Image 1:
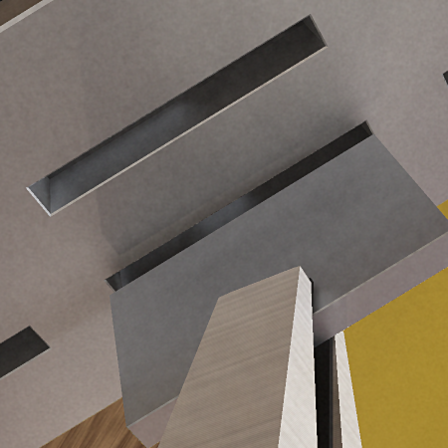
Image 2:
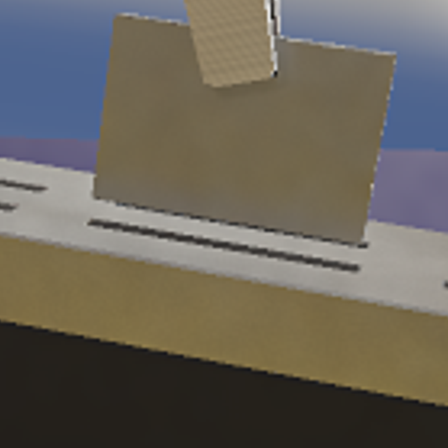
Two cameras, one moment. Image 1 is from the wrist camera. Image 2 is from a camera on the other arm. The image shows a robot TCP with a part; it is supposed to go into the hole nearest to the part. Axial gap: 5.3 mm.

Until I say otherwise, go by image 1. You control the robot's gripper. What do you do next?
It's lined up and straight, so guide it straight in.
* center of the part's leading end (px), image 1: [248, 225]
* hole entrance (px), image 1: [244, 213]
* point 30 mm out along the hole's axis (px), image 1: [281, 299]
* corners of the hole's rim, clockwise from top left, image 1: [105, 280], [366, 121], [380, 147], [124, 303]
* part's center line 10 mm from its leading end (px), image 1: [260, 252]
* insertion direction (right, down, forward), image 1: [-0.28, -0.47, 0.84]
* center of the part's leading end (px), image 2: [226, 219]
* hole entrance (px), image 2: [222, 245]
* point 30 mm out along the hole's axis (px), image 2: [244, 96]
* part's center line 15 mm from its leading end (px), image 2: [237, 145]
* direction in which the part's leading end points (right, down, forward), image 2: [-0.12, 0.95, 0.29]
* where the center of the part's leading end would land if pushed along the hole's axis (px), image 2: [222, 244]
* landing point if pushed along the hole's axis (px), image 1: [243, 212]
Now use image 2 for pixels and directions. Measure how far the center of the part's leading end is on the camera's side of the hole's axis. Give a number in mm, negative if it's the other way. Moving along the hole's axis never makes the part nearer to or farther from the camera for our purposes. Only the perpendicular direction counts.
-0.3
